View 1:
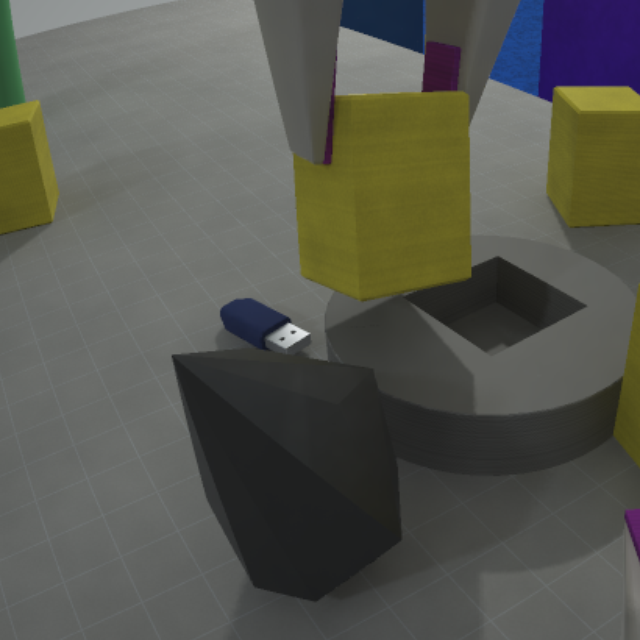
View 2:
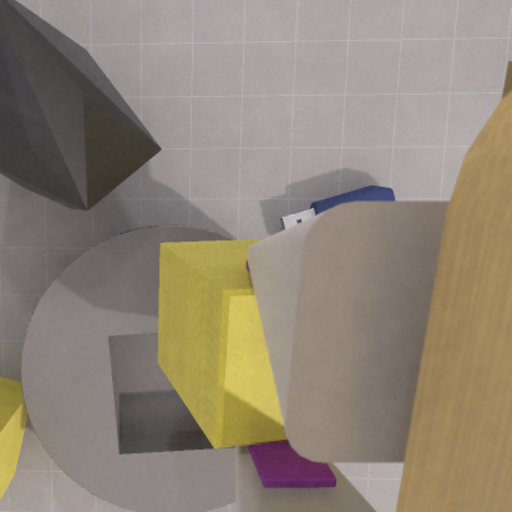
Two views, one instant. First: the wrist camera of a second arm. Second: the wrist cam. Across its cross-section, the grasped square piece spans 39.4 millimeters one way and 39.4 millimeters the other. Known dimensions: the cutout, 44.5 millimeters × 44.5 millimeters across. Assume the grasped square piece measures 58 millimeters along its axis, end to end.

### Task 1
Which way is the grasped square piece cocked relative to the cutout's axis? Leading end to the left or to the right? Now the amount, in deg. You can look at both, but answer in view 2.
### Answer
14° left

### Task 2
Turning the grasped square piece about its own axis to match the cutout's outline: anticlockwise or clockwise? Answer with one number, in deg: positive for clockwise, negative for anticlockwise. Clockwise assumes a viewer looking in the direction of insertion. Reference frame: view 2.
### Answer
-4

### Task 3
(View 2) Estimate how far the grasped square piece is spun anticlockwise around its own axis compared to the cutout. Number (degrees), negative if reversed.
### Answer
-4

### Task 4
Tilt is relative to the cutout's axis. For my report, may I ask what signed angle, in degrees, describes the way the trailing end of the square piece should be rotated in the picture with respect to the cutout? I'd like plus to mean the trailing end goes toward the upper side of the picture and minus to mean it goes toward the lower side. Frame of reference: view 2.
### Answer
+8°

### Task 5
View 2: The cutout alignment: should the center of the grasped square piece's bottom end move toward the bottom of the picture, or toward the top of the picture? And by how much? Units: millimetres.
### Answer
35.3 mm down
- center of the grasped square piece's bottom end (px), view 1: (384, 279)
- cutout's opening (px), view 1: (495, 301)
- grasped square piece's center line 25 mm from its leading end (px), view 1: (380, 200)
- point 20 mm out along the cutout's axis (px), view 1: (497, 248)
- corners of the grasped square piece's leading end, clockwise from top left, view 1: (306, 278), (402, 260), (466, 280), (361, 301)
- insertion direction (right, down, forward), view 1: [-0.03, 0.80, 0.60]
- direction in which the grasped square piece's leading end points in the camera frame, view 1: [0.01, 0.94, 0.35]
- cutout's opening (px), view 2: (175, 392)
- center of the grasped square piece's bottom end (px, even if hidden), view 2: (217, 300)
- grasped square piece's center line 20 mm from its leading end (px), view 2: (240, 319)
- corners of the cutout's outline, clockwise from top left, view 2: (108, 336), (234, 326), (241, 447), (119, 454)
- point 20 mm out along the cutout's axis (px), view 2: (177, 409)
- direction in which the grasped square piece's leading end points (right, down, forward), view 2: [-0.19, -0.31, 0.93]
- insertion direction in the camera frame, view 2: [0.06, -0.18, 0.98]
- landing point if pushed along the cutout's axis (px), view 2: (213, 294)
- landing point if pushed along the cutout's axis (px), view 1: (385, 317)

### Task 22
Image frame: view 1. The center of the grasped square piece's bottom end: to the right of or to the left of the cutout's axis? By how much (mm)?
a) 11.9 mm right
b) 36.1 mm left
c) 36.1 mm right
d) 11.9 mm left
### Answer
b
